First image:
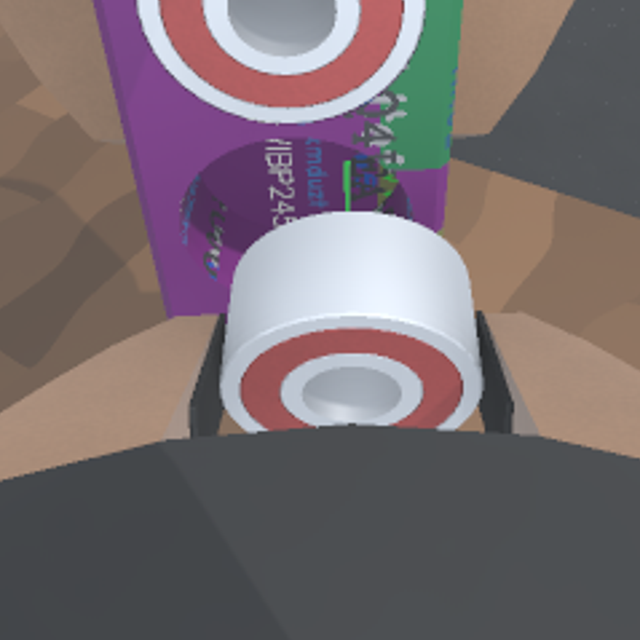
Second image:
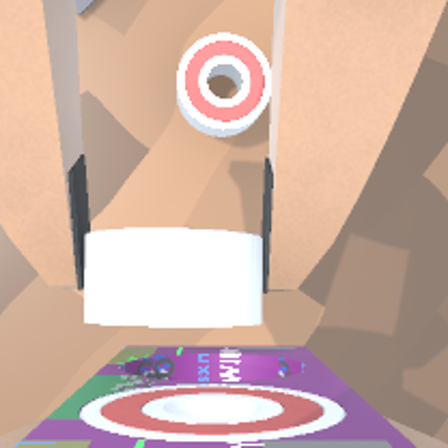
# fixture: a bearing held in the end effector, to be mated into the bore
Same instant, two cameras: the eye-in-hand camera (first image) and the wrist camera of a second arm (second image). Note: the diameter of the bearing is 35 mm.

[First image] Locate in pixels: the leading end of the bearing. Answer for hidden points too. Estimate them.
(351, 293)

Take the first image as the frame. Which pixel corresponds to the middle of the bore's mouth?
(297, 228)

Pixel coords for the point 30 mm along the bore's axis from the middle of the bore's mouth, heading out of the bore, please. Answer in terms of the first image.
(289, 402)

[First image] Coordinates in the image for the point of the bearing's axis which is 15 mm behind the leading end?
(351, 381)

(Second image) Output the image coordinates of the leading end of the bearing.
(173, 322)

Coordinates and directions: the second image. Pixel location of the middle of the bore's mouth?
(213, 365)

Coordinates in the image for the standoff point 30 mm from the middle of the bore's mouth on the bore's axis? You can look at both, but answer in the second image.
(213, 207)

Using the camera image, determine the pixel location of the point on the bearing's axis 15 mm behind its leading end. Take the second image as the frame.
(174, 246)

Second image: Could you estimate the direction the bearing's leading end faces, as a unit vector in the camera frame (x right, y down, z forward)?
[-0.01, 1.00, -0.02]

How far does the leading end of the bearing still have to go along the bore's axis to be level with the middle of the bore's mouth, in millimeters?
7.8 mm

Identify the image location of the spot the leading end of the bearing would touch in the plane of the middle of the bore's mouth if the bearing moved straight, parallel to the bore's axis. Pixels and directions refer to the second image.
(173, 361)

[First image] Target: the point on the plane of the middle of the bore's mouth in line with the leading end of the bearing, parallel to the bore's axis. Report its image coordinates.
(350, 254)

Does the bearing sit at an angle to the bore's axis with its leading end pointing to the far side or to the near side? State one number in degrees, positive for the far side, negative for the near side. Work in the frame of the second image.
-2

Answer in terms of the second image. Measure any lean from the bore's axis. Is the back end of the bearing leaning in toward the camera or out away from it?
away

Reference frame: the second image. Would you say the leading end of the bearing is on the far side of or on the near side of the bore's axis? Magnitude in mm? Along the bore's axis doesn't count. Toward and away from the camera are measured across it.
Far side, 6.1 mm

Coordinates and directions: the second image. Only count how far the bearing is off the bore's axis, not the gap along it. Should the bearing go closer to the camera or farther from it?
Closer

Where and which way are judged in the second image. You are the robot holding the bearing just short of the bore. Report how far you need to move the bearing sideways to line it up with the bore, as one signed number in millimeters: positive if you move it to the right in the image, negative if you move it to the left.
+7.7 mm

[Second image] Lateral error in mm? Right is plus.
-7.7 mm
